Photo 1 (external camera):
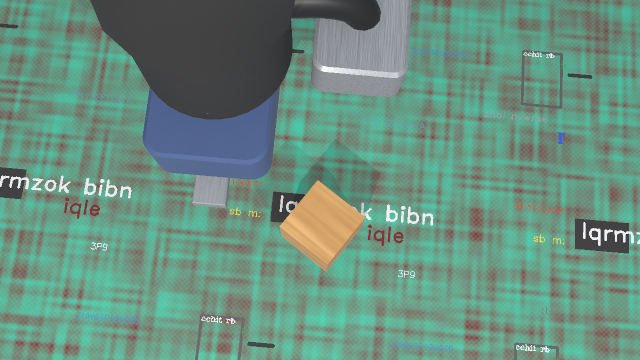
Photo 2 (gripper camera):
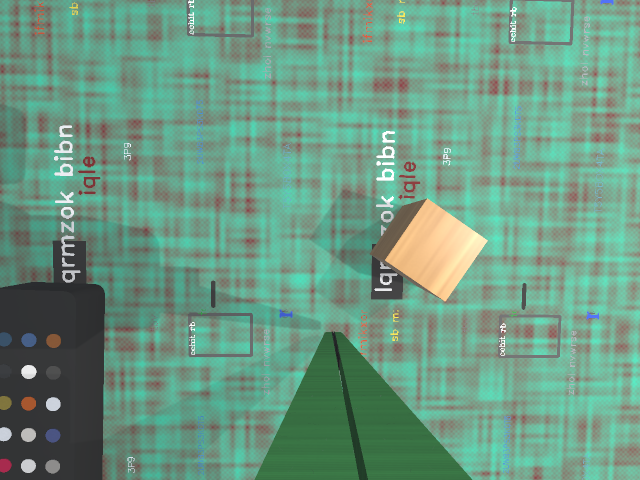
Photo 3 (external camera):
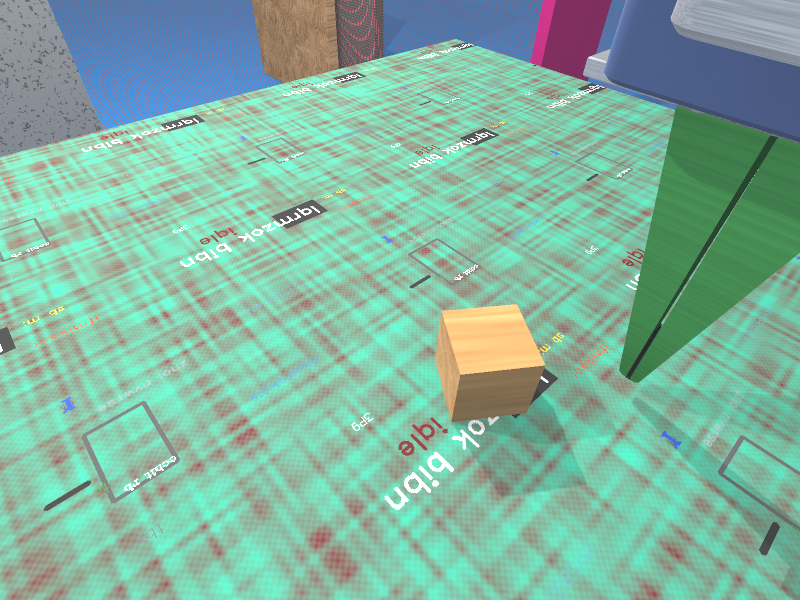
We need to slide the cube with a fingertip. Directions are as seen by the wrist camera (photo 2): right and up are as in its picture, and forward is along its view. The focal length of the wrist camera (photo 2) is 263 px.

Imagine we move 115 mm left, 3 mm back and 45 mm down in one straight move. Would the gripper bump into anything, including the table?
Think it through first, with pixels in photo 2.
Path of the gripper's tip: (333, 335) to (114, 422)
Height above the table: 9 mm to 12 mm
Nothing is in the way.
Answer: No.
